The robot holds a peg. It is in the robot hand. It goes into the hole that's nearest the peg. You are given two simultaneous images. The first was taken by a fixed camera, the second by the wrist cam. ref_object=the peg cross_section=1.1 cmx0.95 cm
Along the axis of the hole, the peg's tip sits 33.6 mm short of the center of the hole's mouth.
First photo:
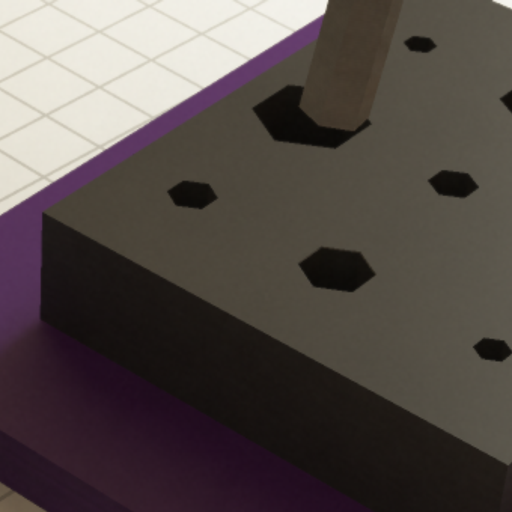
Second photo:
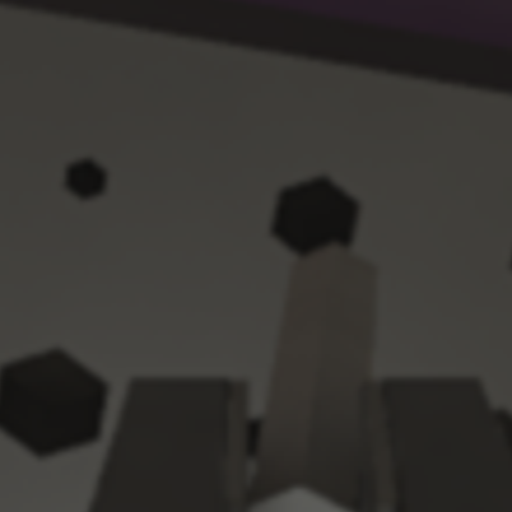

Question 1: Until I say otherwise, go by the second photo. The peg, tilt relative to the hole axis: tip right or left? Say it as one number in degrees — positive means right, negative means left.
7
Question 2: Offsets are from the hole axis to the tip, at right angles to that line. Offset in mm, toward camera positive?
6.0 mm
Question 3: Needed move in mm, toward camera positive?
-6.0 mm
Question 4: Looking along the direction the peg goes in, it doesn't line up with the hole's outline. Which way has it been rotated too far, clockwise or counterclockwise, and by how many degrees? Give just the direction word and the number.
counterclockwise 10
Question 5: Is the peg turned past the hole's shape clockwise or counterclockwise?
counterclockwise
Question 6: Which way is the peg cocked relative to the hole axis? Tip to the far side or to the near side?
Near side
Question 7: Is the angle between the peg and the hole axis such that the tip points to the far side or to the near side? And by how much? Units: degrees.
5° to the near side
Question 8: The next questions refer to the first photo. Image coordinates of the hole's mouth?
(336, 269)
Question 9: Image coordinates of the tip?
(333, 112)
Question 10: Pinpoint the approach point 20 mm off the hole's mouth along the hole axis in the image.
(348, 168)
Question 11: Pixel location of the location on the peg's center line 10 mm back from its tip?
(350, 55)
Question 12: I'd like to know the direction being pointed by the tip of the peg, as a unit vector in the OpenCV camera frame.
[-0.16, 0.77, 0.62]
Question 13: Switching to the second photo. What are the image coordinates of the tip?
(334, 286)
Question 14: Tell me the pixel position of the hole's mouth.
(315, 218)
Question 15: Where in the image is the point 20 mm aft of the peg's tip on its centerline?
(320, 390)
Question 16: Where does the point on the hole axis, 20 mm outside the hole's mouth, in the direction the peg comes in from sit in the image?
(320, 283)
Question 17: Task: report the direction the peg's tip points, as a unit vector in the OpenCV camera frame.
[0.11, -0.40, 0.91]
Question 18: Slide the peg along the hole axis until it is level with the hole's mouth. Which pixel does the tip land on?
(324, 175)
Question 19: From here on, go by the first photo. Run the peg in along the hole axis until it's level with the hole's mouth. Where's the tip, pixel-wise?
(314, 285)
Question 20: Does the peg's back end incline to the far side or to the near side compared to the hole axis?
Far side
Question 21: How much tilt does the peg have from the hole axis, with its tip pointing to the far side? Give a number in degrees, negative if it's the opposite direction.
-3
